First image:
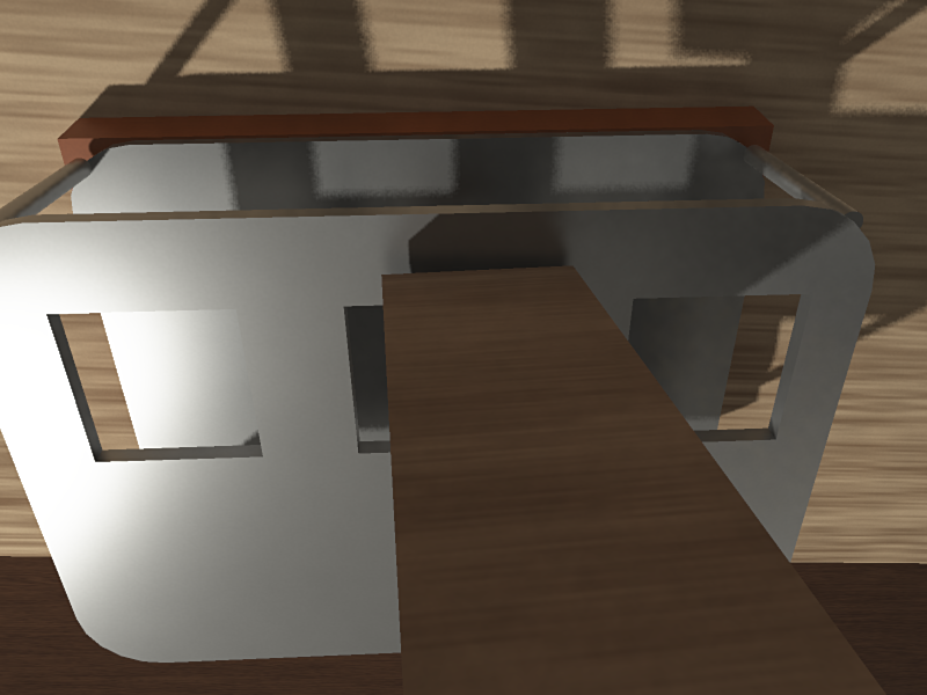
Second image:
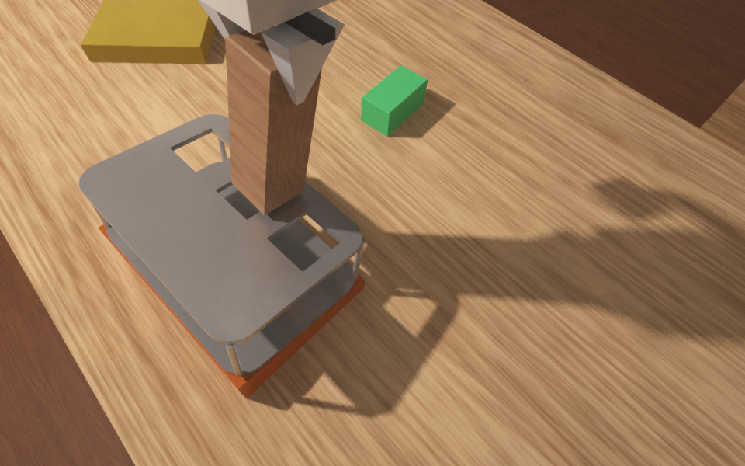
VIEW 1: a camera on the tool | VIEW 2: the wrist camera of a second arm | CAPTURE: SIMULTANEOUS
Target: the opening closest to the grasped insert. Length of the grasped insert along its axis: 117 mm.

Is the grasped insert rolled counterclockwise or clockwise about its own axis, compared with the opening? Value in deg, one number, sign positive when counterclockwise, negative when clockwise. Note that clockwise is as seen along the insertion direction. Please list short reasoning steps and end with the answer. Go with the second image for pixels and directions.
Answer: Across its tip, its midline runs from (248, 199) to (286, 178)
Matched to the opening, that would run from (249, 199) to (286, 178)
So it's rolled about 0°
=> 0
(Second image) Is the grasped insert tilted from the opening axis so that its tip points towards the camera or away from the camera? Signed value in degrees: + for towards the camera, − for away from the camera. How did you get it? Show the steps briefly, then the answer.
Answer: Tip at (268, 188)
50 mm back along its center line: (270, 138)
If it were straight, that would be at (263, 137)
The difference has a component of 1.5 px towards the camera
At about 1.04 px/mm, that's 1.5 / 1.04 = 1.4 mm
Its tail end leans asin(1.4 / 50) = 2° that way, so its tip points away from the camera
=> -2
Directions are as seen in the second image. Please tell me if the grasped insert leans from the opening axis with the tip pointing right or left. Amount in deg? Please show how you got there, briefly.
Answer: Tip at (268, 188)
50 mm back along its center line: (270, 138)
If it were straight, that would be at (263, 137)
The difference has a component of 7.1 px right
At about 1.57 px/mm, that's 7.1 / 1.57 = 4.5 mm
Its tail end leans asin(4.5 / 50) = 5° that way, so its tip points left
=> 5 deg left
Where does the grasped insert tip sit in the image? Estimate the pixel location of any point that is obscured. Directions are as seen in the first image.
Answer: (477, 353)
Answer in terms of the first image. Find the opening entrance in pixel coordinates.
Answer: (438, 381)
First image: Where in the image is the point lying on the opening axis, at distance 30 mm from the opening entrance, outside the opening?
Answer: (441, 472)
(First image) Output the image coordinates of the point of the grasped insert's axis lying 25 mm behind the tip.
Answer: (496, 418)
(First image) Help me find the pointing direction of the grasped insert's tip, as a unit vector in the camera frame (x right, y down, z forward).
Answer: [-0.12, -0.44, 0.89]
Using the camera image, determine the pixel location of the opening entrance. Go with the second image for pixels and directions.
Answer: (251, 192)
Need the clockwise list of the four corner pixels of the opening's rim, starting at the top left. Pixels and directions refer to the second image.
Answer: (215, 190), (256, 167), (287, 194), (246, 219)
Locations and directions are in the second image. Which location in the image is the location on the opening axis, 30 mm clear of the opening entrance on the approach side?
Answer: (247, 163)
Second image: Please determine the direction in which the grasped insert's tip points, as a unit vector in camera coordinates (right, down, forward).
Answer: [-0.22, 0.58, 0.78]
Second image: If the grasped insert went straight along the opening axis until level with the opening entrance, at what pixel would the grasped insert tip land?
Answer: (268, 192)
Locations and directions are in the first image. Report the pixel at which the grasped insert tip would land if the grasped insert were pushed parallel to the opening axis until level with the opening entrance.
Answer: (476, 343)
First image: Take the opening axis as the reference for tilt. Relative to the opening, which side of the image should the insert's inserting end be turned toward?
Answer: Right
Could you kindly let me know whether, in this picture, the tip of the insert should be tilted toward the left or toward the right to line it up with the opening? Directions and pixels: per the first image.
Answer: The tip should be tilted toward the right.
